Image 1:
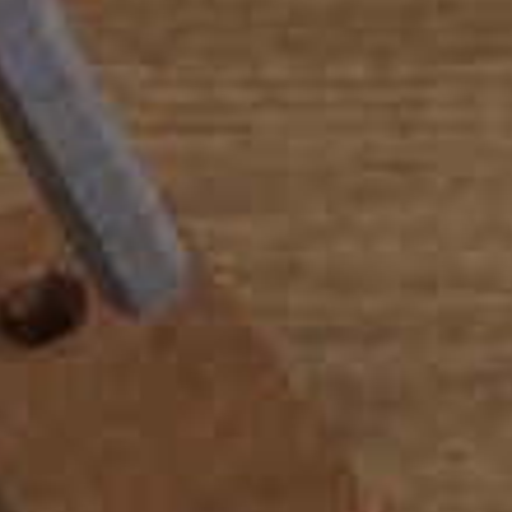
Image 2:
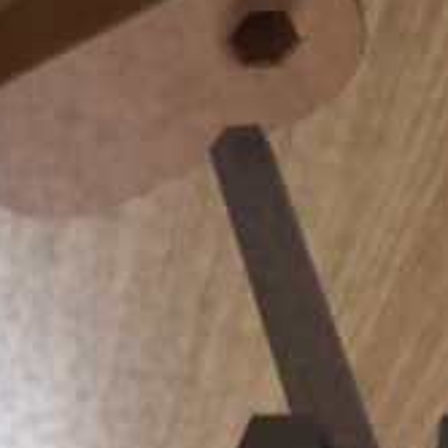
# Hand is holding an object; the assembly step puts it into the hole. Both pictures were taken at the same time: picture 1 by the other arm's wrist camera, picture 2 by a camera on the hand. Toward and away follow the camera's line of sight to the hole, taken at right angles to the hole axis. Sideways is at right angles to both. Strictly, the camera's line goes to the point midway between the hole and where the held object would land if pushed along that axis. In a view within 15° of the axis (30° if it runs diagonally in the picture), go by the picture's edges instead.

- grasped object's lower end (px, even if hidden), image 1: [151, 287]
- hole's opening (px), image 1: [40, 306]
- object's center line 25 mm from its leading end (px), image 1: [19, 50]
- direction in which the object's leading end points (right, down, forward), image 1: [0.12, 0.60, 0.79]
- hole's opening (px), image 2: [265, 39]
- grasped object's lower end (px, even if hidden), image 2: [239, 145]
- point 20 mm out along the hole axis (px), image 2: [302, 184]
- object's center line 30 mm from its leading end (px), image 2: [311, 360]
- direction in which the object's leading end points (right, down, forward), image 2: [-0.26, -0.79, 0.55]
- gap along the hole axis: 4.5 mm
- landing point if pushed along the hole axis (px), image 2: [232, 114]
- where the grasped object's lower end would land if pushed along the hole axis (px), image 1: [168, 322]
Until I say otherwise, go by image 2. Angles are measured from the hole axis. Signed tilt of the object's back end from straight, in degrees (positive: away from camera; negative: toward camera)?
-3.1°
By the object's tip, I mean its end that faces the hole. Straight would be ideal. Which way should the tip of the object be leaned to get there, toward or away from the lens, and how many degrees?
Toward the lens, 3.1°
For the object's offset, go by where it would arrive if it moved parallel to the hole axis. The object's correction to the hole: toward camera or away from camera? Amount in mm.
Toward camera, 8.9 mm.
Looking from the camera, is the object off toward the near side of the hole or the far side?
Far side
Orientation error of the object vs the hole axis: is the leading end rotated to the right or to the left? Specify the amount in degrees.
left, 4.2°
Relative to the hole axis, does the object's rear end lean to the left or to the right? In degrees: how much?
right, 4.2°
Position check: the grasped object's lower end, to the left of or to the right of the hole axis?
left
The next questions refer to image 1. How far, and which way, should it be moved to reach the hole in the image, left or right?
7.8 mm left
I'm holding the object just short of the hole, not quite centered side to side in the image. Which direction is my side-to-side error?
Rightward.
